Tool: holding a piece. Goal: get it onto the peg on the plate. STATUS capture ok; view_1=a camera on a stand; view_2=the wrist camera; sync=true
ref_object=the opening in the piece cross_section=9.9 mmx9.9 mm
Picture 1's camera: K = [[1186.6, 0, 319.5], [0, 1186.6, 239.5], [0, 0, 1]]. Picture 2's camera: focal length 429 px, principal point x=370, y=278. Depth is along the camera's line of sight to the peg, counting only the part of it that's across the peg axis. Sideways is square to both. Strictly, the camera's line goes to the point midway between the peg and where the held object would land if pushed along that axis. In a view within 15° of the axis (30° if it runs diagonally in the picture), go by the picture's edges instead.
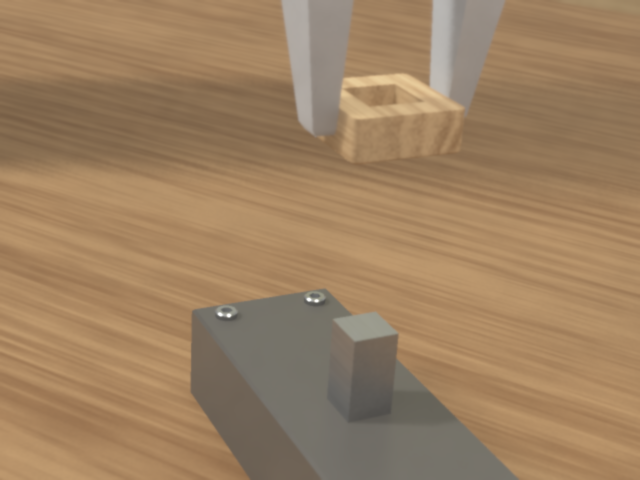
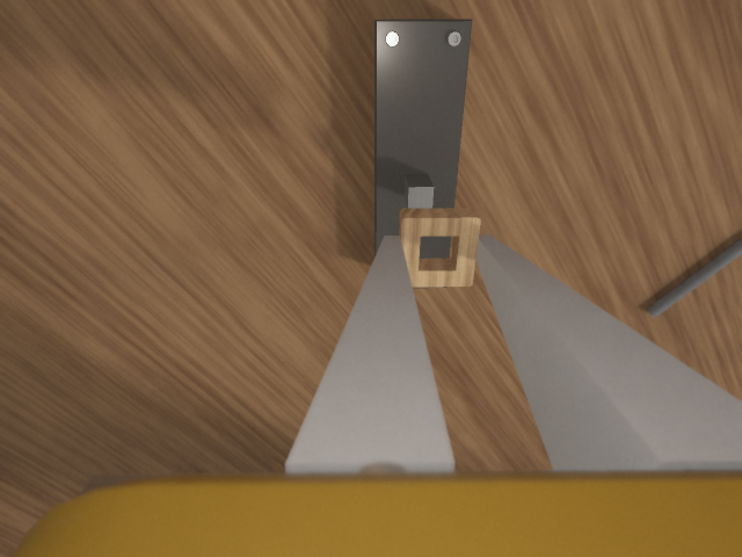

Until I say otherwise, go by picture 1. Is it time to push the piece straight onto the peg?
Yes. It's lined up and straight, so push it straight on.
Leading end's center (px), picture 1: x=379, y=138
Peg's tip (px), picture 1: x=365, y=326
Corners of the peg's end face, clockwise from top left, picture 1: x=332, y=319, x=375, y=311, x=398, y=333, x=354, y=341
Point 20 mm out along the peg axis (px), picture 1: x=374, y=221
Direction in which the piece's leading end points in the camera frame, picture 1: [-0.06, 0.91, 0.41]
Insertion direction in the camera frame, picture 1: [-0.06, 0.91, 0.41]
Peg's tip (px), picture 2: x=420, y=199
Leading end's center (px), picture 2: x=434, y=242
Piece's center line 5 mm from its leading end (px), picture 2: x=437, y=249
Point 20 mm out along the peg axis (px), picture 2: x=427, y=220
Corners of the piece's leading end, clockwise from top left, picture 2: x=399, y=208, x=474, y=207, x=466, y=273, x=397, y=274
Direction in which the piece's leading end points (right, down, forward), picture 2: [-0.01, -0.48, 0.88]
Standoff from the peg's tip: 34.7 mm
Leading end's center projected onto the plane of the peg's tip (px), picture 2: x=421, y=200
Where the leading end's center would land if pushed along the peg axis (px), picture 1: x=363, y=325
